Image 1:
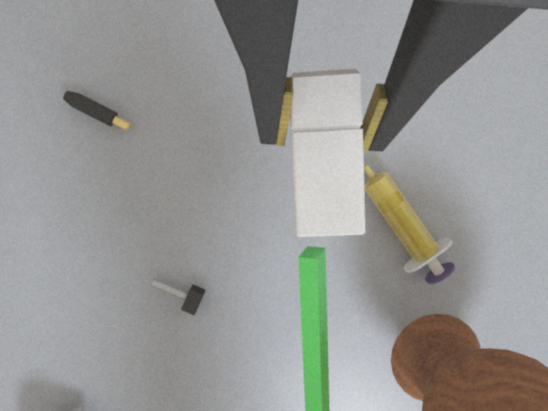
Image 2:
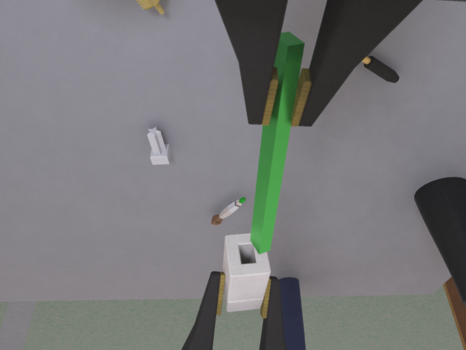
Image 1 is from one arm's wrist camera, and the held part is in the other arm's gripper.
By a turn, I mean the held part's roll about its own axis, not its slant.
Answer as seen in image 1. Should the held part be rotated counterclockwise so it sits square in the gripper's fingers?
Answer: Yes
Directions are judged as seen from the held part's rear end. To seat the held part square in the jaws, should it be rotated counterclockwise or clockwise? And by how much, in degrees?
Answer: Clockwise, 24 deg
